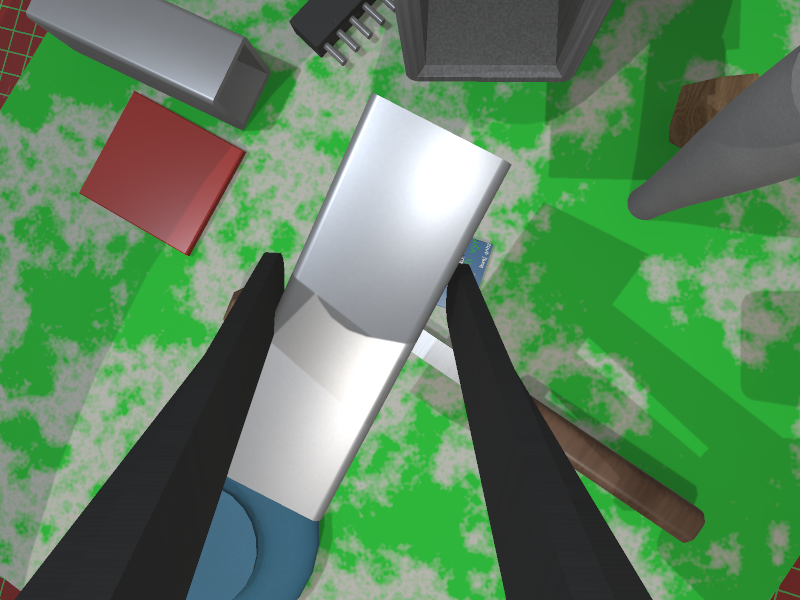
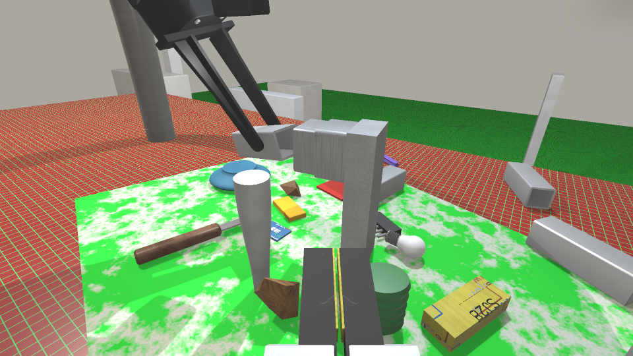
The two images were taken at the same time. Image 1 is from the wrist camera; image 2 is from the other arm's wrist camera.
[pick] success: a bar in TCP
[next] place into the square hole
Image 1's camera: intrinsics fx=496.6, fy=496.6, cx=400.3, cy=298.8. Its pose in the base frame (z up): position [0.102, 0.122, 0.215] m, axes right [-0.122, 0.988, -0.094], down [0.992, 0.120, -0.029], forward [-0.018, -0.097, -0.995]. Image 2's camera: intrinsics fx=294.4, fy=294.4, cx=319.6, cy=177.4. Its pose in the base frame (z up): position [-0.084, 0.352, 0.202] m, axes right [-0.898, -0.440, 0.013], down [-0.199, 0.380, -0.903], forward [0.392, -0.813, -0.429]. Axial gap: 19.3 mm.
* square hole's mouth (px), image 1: (495, 37)
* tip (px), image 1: (443, 135)
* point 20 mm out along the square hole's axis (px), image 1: (491, 133)
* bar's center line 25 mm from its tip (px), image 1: (393, 238)
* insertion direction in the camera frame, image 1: [0.05, -1.00, 0.02]
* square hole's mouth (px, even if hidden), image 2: (302, 144)
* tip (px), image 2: (289, 142)
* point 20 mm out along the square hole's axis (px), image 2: (283, 141)
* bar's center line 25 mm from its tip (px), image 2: (275, 141)
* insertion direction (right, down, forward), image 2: [0.93, 0.17, -0.33]
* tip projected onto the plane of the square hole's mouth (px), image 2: (307, 144)
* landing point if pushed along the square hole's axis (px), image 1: (448, 46)
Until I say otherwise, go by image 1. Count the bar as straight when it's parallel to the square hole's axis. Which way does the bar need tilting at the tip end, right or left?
Left
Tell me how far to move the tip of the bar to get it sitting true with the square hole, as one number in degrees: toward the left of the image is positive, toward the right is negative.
25.2°
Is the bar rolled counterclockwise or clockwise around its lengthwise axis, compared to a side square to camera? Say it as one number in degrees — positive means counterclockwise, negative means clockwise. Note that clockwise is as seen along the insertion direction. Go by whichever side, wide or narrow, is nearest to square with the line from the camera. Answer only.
4.1
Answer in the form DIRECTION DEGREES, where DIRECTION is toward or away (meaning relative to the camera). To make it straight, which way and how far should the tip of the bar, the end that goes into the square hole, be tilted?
away 14.7
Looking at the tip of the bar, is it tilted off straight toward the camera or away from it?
Toward
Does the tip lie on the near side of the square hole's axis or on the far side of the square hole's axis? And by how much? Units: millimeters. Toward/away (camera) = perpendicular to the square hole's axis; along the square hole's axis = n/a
3 mm to the far side
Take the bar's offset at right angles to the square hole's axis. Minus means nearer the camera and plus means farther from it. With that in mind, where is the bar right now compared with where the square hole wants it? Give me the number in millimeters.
+3 mm
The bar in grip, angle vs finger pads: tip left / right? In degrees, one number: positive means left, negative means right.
-22.1
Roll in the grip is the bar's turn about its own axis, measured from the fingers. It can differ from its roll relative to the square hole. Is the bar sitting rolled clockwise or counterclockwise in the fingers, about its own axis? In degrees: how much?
10.9° counterclockwise
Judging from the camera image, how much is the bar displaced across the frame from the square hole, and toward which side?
10 mm toward the left
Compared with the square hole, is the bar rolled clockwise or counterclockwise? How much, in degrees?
2.4° clockwise
